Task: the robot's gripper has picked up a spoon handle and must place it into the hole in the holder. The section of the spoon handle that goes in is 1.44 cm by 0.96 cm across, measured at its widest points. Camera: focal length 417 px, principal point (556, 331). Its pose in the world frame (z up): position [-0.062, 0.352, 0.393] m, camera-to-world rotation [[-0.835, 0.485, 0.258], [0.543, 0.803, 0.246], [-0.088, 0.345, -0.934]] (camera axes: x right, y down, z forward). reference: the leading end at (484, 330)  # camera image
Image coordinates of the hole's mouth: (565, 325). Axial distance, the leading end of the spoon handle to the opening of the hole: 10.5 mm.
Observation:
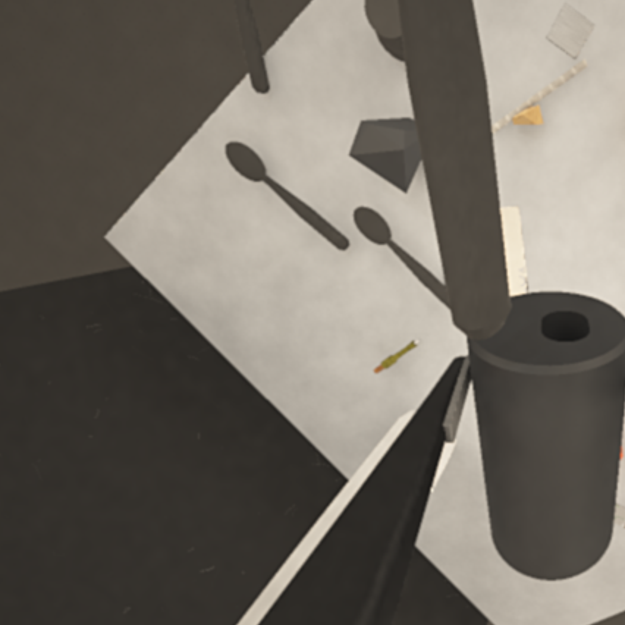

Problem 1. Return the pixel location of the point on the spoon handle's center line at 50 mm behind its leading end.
(445, 58)

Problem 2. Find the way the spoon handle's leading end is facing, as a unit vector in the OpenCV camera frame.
[0.04, 0.87, 0.49]

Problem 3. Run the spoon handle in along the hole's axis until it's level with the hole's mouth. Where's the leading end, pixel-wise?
(488, 369)

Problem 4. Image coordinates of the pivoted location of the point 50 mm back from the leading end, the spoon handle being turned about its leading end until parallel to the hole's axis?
(457, 58)

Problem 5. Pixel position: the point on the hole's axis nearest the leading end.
(565, 290)

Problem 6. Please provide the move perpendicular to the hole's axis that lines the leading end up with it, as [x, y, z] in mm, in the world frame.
[-15.4, 5.9, -22.7]

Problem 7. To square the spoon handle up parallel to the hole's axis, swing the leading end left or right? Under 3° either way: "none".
none

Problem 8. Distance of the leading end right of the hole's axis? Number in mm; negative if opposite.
-19.6

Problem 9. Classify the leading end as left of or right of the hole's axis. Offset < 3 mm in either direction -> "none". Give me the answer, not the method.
left

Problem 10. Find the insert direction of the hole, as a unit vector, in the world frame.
[0.55, 0.82, -0.16]

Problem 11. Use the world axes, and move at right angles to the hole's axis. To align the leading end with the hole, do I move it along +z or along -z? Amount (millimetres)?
-z, 22.7 mm

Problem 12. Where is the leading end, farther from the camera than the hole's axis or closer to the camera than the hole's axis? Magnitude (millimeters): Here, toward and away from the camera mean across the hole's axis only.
closer, 20.1 mm

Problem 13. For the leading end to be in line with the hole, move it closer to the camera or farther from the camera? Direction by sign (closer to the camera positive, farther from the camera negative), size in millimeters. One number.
-20.1

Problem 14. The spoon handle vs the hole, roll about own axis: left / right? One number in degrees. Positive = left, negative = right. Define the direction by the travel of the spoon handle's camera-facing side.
+30

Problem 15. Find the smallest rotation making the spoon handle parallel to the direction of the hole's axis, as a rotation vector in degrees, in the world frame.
[0, 0, -2]
